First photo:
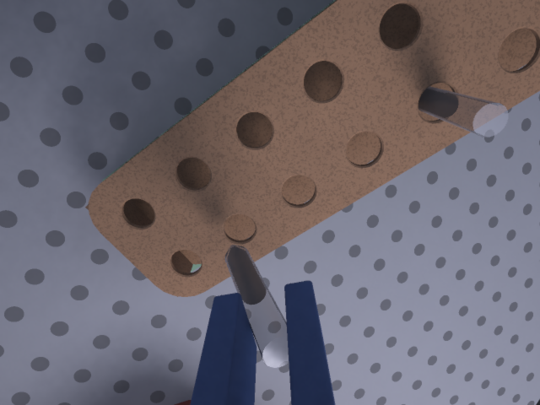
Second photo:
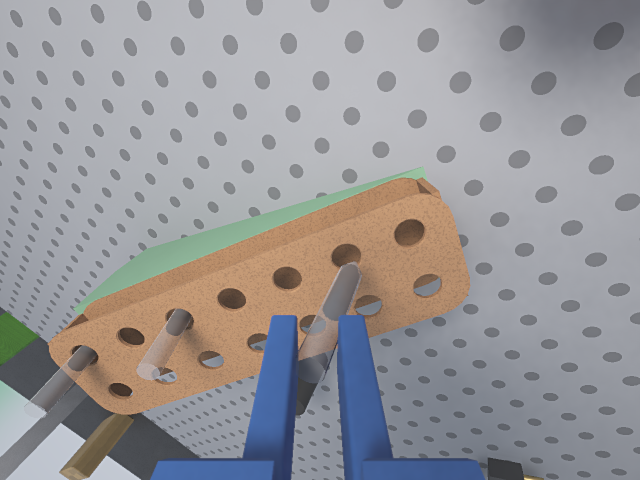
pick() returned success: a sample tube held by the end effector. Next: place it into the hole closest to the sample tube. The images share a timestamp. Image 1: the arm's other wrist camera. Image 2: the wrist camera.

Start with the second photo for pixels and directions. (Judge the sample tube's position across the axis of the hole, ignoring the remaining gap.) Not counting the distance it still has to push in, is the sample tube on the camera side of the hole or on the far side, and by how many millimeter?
On the camera side, 1.6 mm.

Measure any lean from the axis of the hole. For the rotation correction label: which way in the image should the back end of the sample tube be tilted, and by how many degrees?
Right, 18°

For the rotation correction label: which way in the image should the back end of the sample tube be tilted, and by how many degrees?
Right, 18°

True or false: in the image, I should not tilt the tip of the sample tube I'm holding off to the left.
False

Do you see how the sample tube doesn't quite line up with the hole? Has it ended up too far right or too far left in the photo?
It's ended up too far right.

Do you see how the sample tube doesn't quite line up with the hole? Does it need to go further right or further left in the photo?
It needs to go further left.

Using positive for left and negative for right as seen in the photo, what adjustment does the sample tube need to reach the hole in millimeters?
+2.7 mm
